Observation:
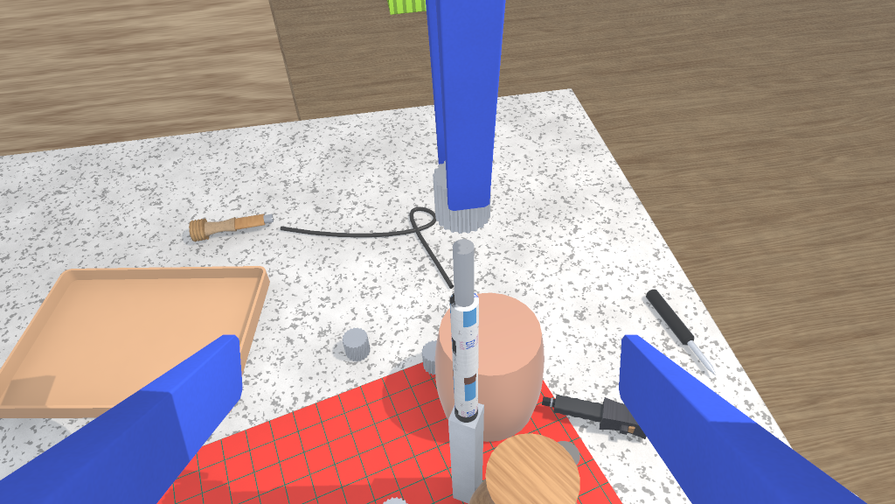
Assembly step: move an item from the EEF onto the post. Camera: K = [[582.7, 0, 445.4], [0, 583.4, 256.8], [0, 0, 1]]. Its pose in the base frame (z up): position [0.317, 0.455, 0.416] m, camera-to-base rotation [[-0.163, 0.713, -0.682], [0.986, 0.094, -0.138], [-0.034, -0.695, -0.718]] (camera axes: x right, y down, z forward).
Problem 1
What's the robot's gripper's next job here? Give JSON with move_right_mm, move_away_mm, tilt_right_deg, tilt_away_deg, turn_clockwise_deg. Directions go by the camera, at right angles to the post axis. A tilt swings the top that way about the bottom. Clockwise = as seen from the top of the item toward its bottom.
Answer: {"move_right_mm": 0.0, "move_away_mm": -0.1, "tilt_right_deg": 0, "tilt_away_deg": 0, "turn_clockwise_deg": 0}
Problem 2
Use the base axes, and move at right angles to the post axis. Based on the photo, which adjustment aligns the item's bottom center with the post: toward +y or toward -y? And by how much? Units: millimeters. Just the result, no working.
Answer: 0.0 mm
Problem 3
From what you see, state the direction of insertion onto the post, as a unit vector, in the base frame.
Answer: [0.00, 0.00, -1.00]
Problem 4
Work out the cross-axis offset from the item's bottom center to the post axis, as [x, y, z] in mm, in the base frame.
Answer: [0.1, 0.0, 0.0]
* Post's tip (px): (463, 246)
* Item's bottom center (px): (462, 214)
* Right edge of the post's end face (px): (474, 246)
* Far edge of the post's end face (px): (463, 239)
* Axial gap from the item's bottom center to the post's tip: 17.4 mm
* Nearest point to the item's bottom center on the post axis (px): (462, 215)
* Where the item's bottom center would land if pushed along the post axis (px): (463, 246)
